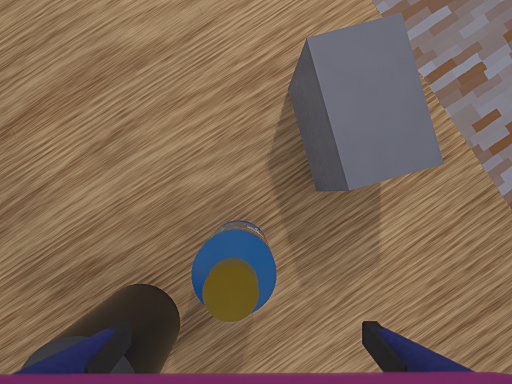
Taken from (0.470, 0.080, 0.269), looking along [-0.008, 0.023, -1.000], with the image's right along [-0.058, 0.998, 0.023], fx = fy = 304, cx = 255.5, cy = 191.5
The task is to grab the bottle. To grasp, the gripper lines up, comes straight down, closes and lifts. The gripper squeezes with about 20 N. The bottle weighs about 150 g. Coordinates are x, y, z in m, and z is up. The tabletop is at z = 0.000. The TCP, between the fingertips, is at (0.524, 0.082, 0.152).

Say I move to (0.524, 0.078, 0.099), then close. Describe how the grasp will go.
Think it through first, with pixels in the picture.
Open fingertips: (160, 289) and (318, 289)
Their height above the table: 0.099 m
Way in: clear.
The fingers overlap it by 0.019 m from their tips.
Width at the pads: 0.028 m
Once gripped, the pads press on it head-on.
Weight: about 150 g
Center of mass: (236, 262), 0.004 m horizontally from the middle of where it's gripped
The pads can hold that.
Answer: It's held firmly, and lifts cleanly.
